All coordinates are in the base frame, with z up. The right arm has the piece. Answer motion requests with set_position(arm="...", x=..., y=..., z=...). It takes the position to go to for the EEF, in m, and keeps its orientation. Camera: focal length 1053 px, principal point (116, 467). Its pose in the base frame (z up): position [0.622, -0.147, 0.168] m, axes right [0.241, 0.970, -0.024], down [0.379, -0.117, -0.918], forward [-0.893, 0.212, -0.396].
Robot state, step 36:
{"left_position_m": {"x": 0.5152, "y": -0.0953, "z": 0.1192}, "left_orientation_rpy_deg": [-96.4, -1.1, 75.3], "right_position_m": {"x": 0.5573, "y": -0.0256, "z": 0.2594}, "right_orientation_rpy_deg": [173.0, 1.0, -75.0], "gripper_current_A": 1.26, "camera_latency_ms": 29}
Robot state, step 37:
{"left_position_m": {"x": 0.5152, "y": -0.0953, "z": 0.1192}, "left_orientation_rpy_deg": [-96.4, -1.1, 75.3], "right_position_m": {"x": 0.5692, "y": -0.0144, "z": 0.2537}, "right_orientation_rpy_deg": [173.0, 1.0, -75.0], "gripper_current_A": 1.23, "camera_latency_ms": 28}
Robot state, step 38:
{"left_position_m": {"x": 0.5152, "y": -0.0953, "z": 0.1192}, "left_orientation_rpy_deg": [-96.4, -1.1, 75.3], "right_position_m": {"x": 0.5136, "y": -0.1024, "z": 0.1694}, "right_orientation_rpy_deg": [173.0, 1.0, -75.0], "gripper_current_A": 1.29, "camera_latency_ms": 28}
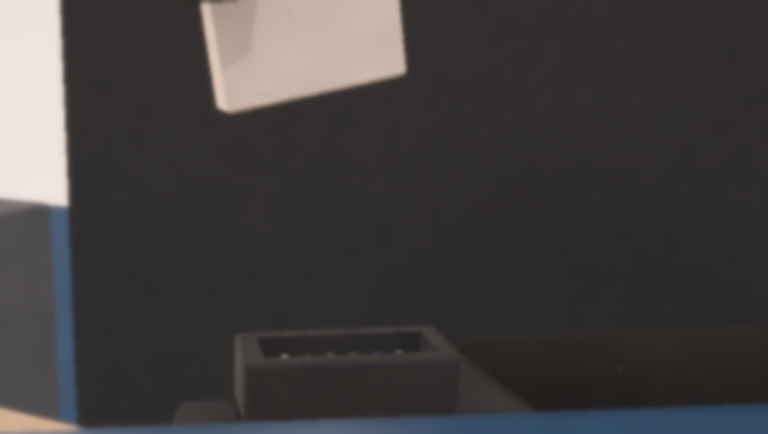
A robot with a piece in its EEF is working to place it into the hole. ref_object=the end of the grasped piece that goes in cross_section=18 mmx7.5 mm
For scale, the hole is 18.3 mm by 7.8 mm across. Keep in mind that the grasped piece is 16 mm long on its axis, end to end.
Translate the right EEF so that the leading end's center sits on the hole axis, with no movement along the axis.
set_position(arm="right", x=0.5192, y=-0.0999, z=0.1695)

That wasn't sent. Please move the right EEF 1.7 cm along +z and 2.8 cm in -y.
set_position(arm="right", x=0.5136, y=-0.1304, z=0.1864)
